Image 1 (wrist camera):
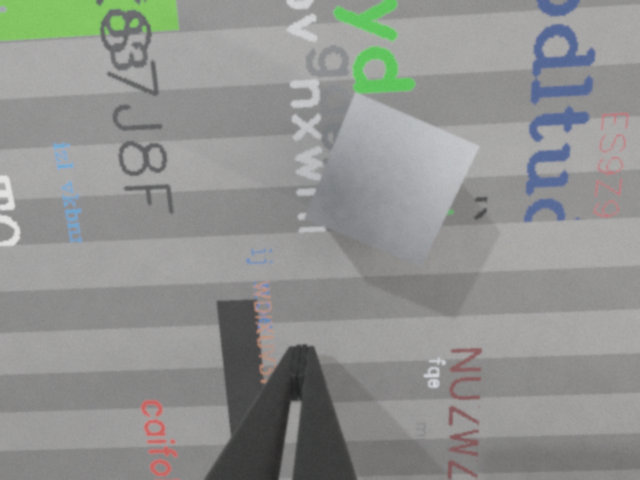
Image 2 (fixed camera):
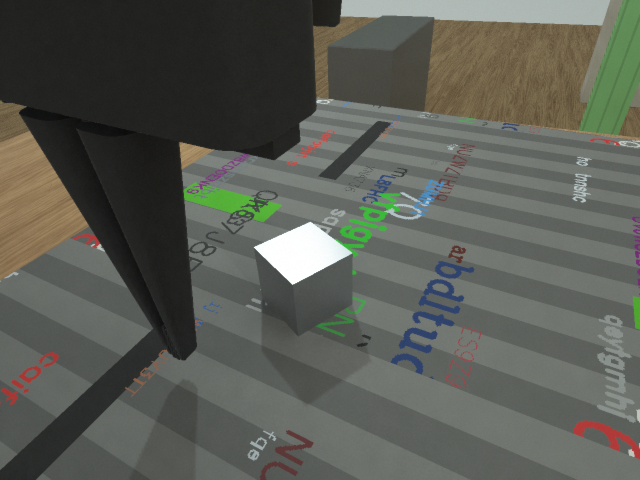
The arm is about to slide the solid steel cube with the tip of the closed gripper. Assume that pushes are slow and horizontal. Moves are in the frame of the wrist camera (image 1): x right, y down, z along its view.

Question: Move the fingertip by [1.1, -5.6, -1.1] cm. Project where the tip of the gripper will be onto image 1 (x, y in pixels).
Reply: [334, 190]

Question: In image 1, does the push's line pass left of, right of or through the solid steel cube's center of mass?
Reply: Left of it

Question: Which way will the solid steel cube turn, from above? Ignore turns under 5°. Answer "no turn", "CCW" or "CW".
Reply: CW
